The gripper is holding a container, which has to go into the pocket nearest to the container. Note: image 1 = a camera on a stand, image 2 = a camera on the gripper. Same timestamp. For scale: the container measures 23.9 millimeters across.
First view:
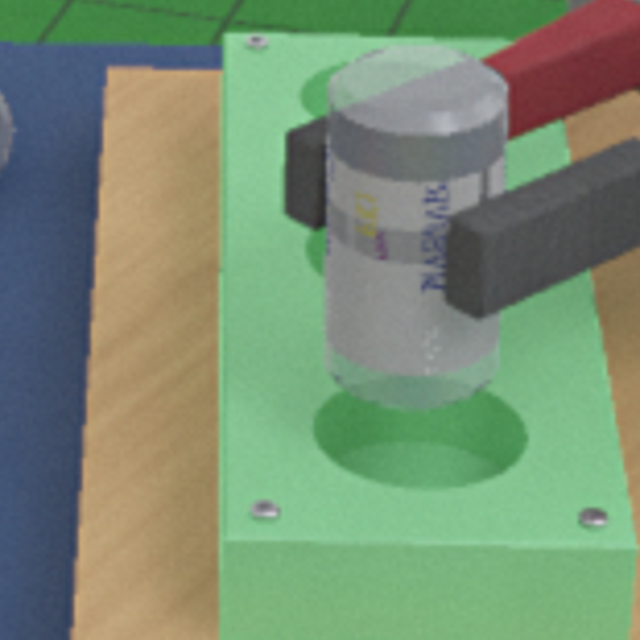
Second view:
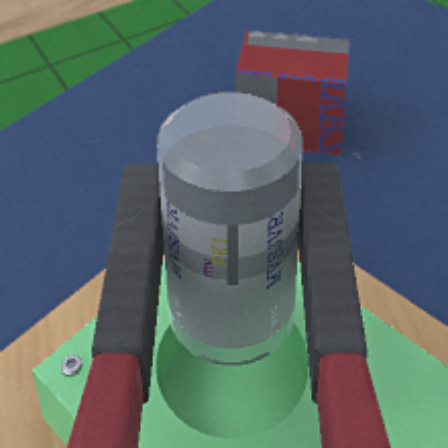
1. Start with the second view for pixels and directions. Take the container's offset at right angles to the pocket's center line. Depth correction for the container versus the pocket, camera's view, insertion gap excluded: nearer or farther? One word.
nearer
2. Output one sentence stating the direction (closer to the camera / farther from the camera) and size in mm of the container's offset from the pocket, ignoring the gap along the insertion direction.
The container is 2.4 mm farther from the camera.
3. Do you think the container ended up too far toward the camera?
No
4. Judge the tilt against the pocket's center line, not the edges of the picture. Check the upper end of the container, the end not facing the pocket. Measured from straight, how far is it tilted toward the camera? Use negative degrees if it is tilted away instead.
-2°
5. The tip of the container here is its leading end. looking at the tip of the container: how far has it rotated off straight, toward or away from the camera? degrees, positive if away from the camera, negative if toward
-2°
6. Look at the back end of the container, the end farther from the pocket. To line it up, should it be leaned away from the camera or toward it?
Toward it
